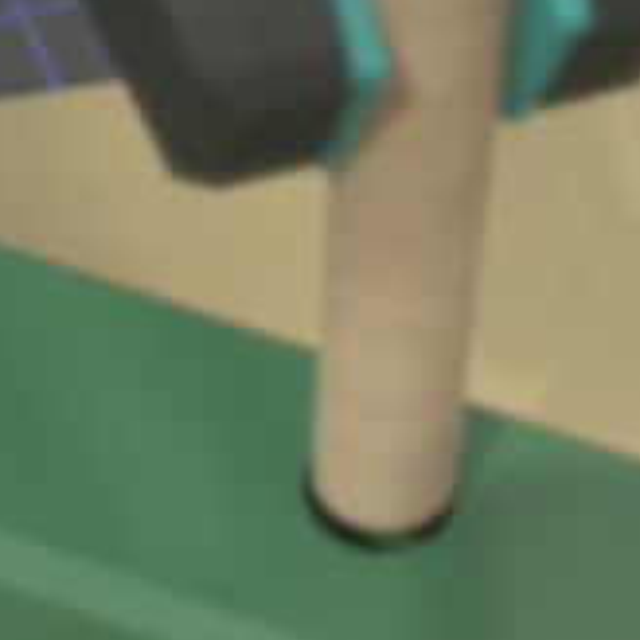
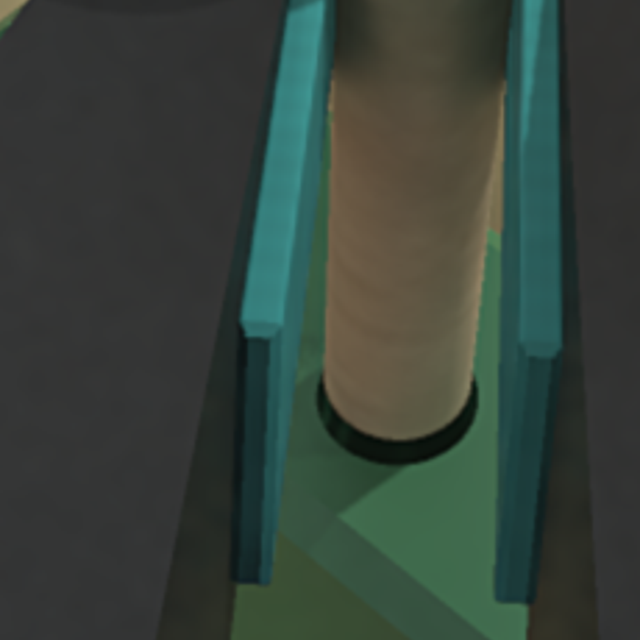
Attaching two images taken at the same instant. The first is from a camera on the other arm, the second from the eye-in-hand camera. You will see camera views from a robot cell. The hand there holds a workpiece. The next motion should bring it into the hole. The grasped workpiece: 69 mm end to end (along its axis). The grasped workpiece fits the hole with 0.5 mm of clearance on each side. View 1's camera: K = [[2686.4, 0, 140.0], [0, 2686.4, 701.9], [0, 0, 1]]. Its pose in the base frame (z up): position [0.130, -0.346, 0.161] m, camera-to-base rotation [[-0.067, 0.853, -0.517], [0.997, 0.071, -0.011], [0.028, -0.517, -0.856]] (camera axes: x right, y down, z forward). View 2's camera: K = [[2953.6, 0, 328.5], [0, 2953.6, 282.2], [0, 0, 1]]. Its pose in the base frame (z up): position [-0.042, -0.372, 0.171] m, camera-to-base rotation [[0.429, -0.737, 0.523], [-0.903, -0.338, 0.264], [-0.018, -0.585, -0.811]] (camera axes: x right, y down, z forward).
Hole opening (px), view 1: (379, 489)
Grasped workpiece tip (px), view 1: (384, 472)
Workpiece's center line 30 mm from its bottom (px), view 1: (417, 79)
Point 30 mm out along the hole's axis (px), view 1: (445, 121)
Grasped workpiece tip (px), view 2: (397, 375)
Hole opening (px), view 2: (397, 397)
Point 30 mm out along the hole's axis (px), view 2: (398, 41)
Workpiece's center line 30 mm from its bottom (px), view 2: (421, 38)
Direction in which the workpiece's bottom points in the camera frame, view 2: [-0.02, 0.54, 0.84]
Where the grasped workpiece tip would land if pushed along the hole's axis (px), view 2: (397, 394)
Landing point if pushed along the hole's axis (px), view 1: (380, 491)

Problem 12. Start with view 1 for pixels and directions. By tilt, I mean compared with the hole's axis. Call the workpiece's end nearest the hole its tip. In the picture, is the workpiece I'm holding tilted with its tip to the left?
No

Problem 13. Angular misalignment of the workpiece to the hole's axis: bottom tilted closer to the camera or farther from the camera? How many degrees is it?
Closer, 1.4 degrees
